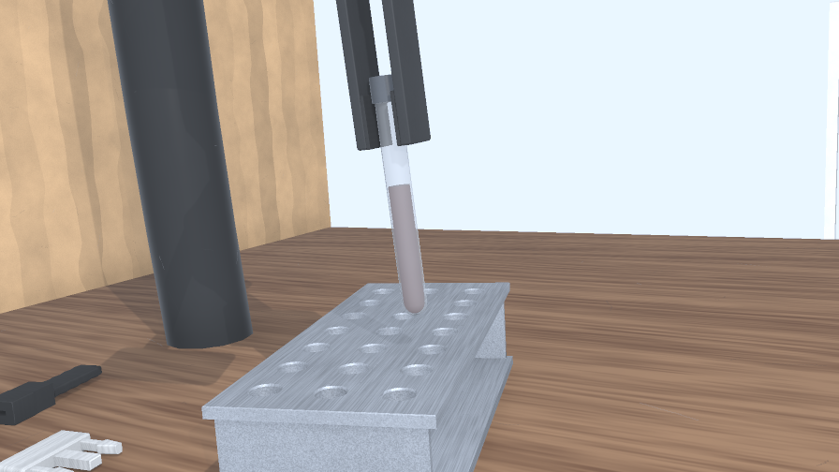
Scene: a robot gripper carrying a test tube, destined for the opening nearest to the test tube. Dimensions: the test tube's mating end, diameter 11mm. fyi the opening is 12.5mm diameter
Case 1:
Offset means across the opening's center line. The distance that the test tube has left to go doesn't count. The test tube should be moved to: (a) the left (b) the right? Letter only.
b
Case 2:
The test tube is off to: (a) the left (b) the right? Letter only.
a
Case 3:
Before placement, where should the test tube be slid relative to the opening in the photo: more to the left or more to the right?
It should be slid more to the right.
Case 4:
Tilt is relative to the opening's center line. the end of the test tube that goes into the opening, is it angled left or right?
right
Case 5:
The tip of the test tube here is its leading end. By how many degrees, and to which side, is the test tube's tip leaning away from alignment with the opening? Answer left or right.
3.9 degrees, right
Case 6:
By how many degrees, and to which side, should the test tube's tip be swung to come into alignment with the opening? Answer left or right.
3.9 degrees, left
